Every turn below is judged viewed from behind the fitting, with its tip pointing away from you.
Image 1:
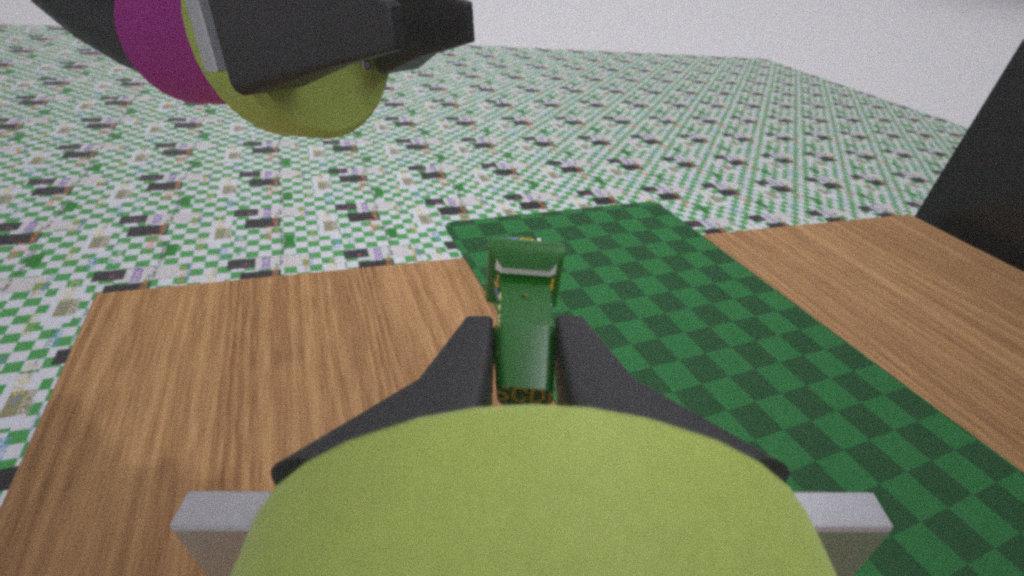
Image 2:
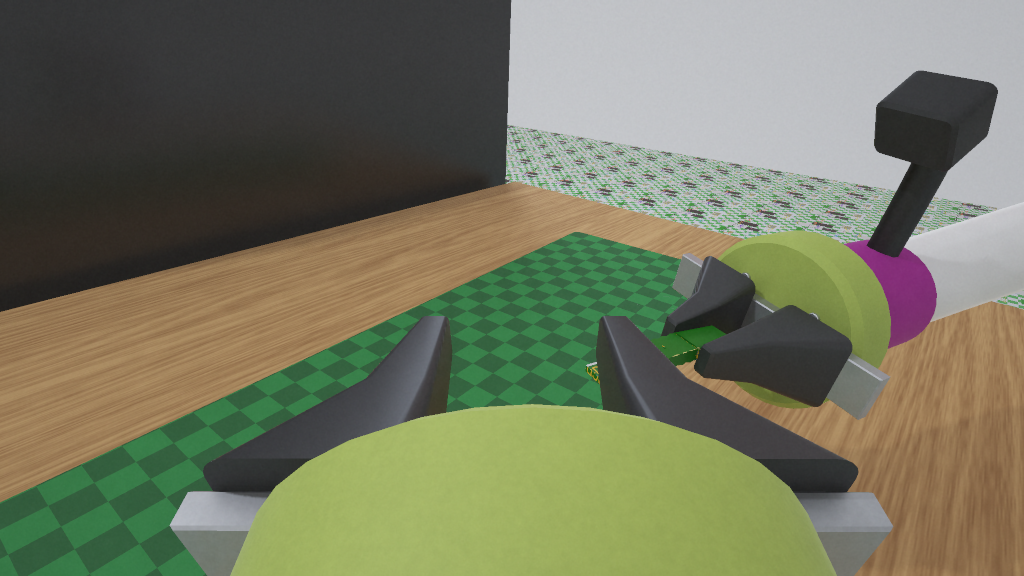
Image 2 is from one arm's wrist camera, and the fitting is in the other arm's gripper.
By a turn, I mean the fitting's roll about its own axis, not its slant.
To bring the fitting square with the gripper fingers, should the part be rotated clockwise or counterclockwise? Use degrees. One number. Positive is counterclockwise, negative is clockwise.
5.0
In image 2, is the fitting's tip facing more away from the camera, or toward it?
Toward
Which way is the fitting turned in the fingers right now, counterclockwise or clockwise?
Clockwise
